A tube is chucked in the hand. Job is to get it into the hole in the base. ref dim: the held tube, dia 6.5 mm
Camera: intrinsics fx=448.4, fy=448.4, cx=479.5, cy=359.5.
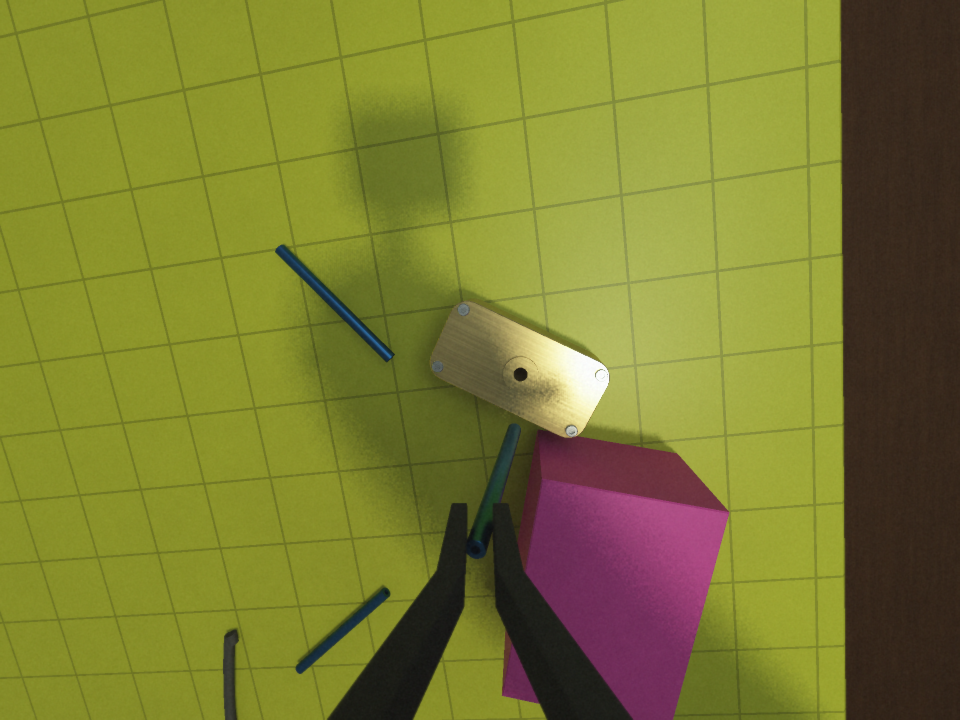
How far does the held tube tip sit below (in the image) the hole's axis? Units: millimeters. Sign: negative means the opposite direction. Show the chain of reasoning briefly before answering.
Tip at [514, 429], hole at [520, 374]
Gap along the axis ≈ 9.9 mm
Pushed straight in, it lands at [514, 423]
Its miss has a component of 48.8 px down in the image
Scale that way ≈ 1.98 px/mm
Offset = 48.8 / 1.98 = 24.6 mm
So: 24.6

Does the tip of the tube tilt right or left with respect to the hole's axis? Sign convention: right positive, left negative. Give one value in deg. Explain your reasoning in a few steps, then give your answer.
Tip at [514, 429]
50 mm back along its center line: [496, 486]
If it were straight, that would be at [511, 474]
The difference has a component of 15.1 px left
At about 2.74 px/mm, that's 15.1 / 2.74 = 5.5 mm
Its back end leans asin(5.5 / 50) = 6° that way, so its tip points right
So: 6

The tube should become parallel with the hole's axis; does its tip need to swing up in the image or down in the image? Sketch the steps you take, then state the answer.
Tip at [514, 429]
50 mm back along its center line: [496, 486]
If it were straight, that would be at [511, 474]
The difference has a component of 13.0 px down in the image
At about 2.57 px/mm, that's 13.0 / 2.57 = 5.1 mm
Its back end leans asin(5.1 / 50) = 6° that way, so its tip points up in the image
So: down
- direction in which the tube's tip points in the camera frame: [0.21, -0.27, 0.94]
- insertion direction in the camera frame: [0.10, -0.17, 0.98]
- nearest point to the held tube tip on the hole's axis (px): [520, 378]
